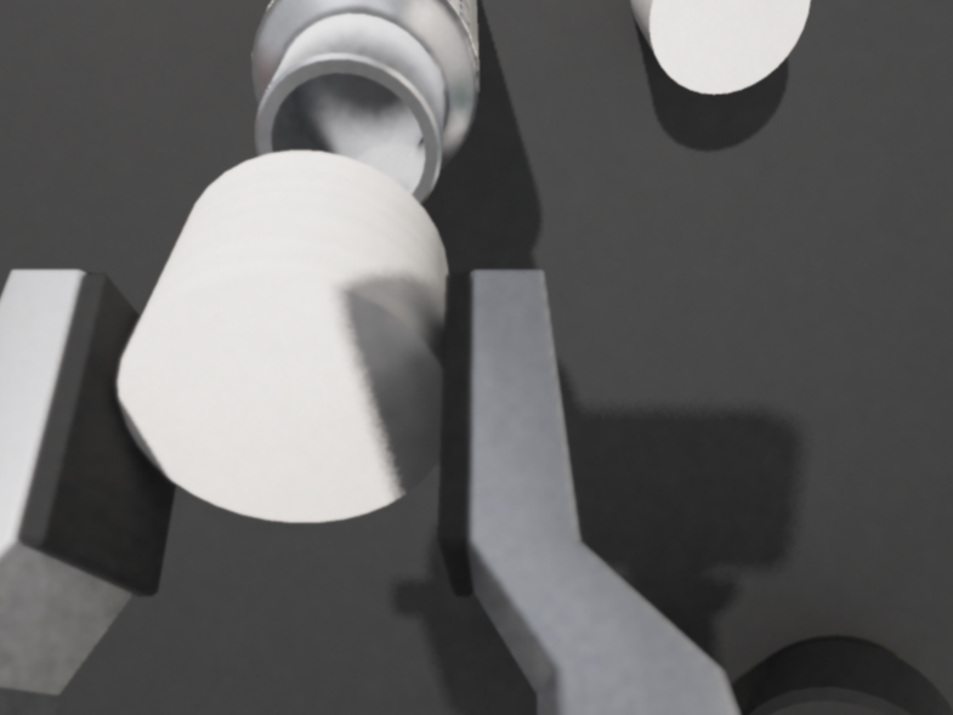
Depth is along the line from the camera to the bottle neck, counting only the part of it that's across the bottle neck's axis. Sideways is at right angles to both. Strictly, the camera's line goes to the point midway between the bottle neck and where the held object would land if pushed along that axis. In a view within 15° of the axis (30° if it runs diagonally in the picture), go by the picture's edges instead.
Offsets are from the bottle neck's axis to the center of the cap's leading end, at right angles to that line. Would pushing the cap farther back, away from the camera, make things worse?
Yes
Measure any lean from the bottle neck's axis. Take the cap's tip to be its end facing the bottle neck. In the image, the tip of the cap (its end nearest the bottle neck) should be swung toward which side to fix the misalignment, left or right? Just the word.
right
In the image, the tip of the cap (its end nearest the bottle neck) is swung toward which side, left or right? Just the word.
left
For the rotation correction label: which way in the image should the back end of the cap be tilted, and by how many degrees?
Left, 2°
